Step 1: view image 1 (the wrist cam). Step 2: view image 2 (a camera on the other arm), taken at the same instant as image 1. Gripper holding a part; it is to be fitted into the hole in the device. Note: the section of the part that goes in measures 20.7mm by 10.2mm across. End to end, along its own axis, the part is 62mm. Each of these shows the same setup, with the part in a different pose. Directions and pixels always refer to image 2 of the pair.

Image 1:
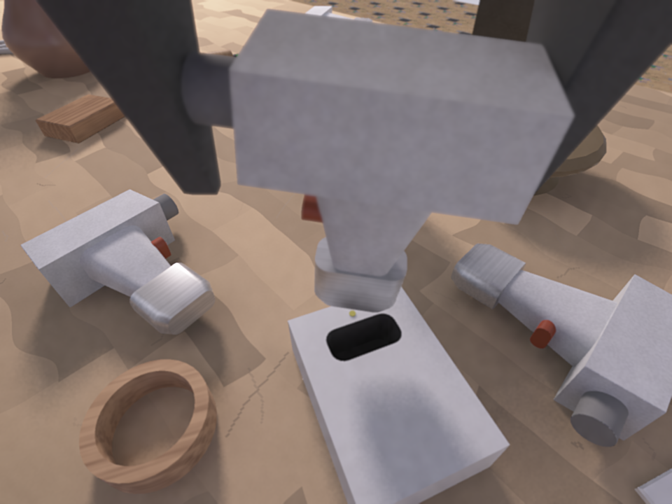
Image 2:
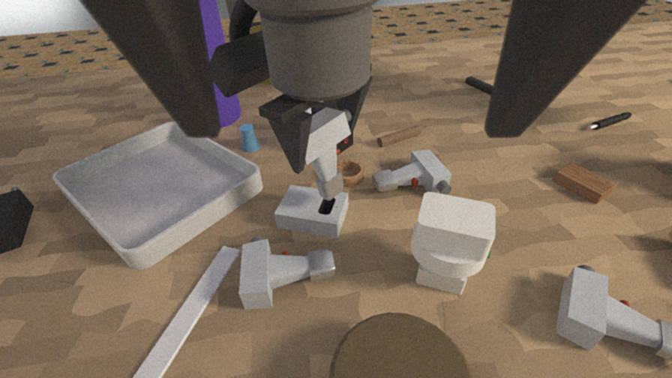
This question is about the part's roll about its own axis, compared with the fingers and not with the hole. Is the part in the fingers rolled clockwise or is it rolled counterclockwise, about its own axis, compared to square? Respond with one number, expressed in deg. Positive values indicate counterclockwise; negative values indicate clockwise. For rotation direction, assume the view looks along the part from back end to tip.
-7
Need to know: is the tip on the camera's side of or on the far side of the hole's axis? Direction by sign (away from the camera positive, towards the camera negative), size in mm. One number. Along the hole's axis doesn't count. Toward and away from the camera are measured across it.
-0.3
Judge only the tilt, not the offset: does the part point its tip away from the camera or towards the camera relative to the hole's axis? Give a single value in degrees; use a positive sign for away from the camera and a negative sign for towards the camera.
-2
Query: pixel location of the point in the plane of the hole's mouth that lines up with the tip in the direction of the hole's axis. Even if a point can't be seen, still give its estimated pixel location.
[333, 205]
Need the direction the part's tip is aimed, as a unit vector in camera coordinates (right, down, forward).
[0.20, 0.77, 0.61]
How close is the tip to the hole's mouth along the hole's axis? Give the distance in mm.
12.7 mm

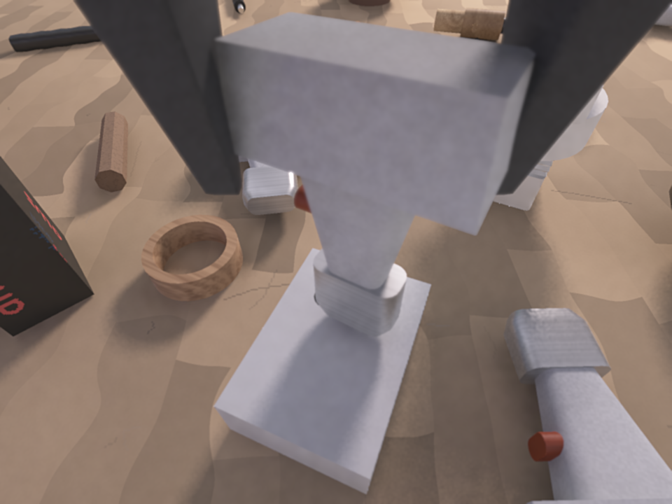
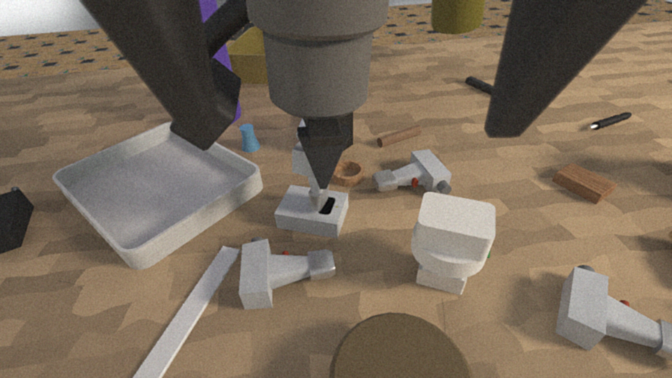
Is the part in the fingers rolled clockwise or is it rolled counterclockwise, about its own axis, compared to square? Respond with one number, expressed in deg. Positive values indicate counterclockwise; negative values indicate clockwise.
-30
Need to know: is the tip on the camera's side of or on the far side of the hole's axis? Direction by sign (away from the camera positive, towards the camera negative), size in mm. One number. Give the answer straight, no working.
-1.0
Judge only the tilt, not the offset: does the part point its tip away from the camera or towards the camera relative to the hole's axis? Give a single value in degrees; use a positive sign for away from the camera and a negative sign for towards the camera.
0
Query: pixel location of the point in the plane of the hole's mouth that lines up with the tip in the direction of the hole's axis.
[319, 207]
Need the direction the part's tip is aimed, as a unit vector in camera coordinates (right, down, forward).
[-0.02, 0.76, 0.65]
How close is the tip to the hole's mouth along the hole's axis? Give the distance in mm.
3.1 mm

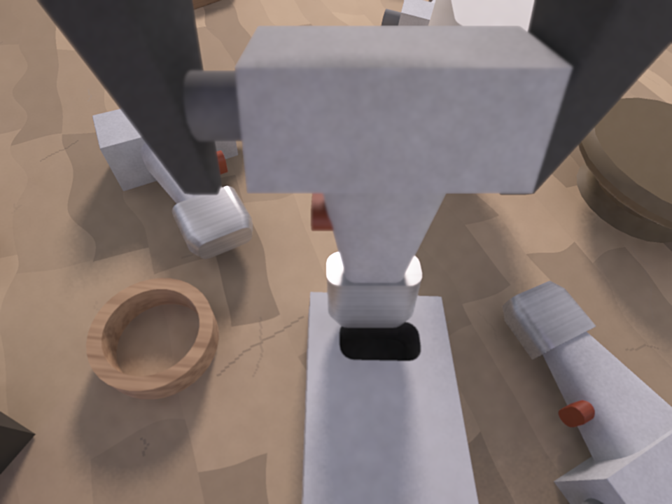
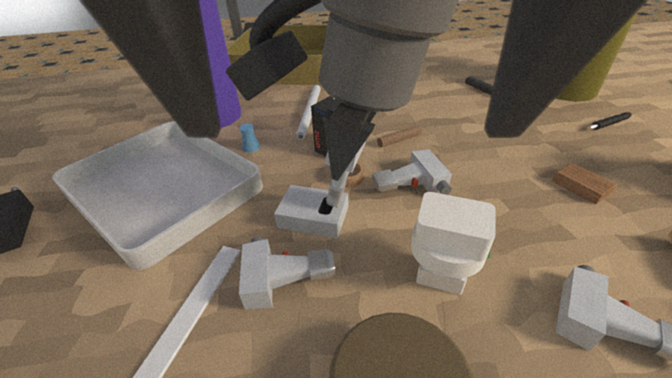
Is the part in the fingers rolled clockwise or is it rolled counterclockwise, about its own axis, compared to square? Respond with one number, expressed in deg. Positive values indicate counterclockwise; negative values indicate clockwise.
0
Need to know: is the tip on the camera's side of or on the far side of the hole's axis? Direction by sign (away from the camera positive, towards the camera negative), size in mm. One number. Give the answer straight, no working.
1.5
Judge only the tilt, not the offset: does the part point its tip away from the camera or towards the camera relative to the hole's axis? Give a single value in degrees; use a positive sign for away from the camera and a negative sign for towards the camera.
-2
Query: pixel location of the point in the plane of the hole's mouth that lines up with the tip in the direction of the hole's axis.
[334, 203]
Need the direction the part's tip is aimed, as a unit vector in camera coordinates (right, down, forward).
[-0.19, 0.77, 0.60]
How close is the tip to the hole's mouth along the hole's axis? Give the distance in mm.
4.5 mm

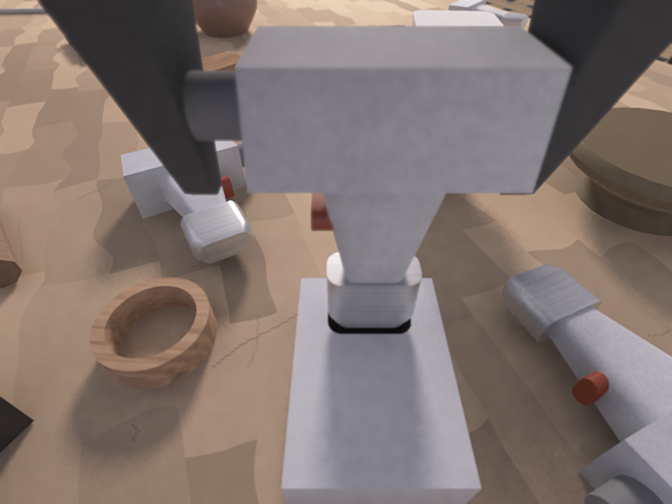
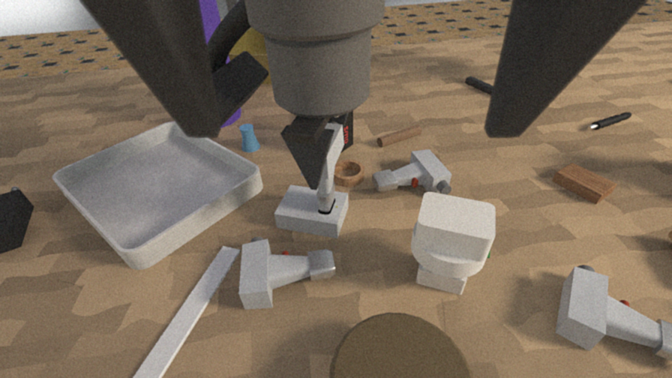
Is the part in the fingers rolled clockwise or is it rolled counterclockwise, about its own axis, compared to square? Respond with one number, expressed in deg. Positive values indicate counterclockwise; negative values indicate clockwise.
0
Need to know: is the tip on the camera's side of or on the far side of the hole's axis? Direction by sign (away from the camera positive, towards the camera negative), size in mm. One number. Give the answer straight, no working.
0.0
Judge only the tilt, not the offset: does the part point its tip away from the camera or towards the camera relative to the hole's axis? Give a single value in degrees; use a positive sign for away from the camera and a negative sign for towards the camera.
0
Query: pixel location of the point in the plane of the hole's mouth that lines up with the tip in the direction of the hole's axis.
[327, 205]
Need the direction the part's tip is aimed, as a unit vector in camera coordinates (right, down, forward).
[0.04, 0.76, 0.65]
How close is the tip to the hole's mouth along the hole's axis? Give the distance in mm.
1.2 mm

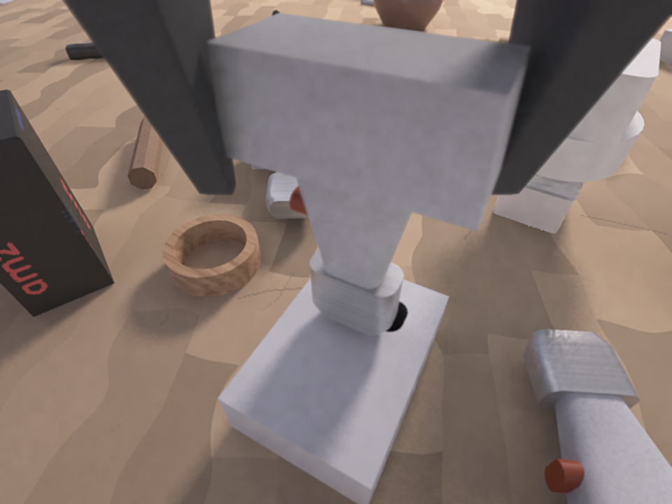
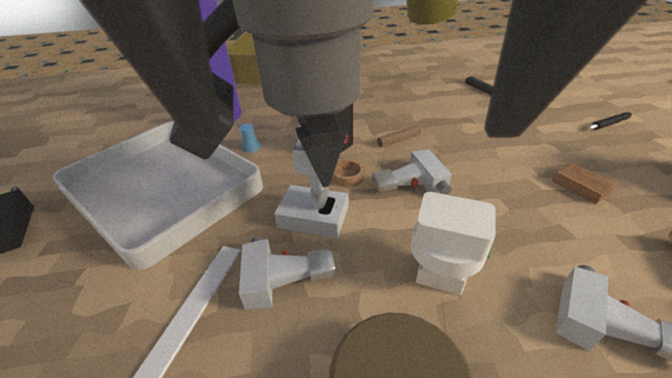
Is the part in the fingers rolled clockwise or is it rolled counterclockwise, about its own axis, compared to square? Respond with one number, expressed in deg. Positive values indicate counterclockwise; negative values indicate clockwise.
-27
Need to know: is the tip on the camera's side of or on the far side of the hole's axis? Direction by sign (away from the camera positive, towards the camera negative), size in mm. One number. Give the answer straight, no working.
3.1
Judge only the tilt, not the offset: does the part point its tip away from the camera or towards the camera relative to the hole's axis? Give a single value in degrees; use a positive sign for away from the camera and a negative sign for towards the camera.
0
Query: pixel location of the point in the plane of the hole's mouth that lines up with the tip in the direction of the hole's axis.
[320, 203]
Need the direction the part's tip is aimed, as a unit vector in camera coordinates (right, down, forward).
[0.04, 0.76, 0.65]
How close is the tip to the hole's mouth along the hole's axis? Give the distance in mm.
2.1 mm
